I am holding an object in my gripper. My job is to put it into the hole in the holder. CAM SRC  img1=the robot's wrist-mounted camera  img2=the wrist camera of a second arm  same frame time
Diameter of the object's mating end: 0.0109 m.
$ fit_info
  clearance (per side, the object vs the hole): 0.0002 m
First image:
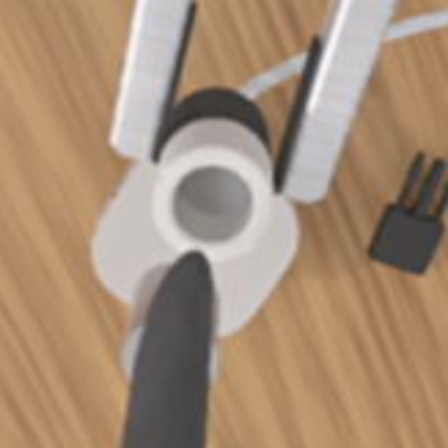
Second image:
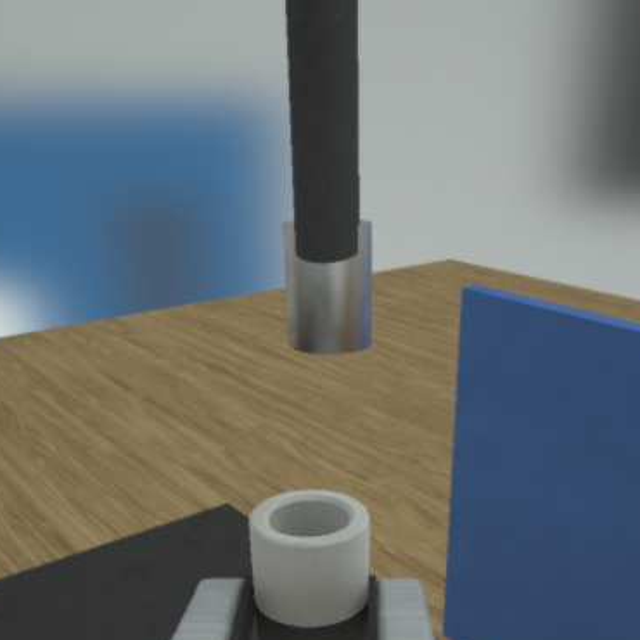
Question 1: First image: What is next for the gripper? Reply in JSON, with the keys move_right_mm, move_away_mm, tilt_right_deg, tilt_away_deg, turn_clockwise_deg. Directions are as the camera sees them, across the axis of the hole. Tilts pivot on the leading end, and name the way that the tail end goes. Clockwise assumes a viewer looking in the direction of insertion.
{"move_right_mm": 3.9, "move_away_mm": -4.0, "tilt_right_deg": 0, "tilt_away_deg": -3, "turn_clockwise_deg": 0}
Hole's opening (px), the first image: (213, 206)
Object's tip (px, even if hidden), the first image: (175, 300)
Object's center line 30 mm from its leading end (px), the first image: (162, 434)
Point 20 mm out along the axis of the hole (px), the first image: (210, 264)
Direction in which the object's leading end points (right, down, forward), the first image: [0.01, -0.56, 0.83]
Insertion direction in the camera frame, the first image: [0.00, -0.51, 0.86]
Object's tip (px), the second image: (330, 344)
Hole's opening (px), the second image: (309, 514)
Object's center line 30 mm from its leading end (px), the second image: (324, 81)
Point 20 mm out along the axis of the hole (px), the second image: (304, 373)
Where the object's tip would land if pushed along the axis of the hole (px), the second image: (333, 499)
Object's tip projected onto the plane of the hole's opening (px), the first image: (182, 232)

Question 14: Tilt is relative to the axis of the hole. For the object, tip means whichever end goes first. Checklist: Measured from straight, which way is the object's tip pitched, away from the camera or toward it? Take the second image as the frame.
The tip is pitched 3° toward the camera.

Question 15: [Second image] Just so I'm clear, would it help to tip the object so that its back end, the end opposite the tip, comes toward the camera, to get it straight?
Yes
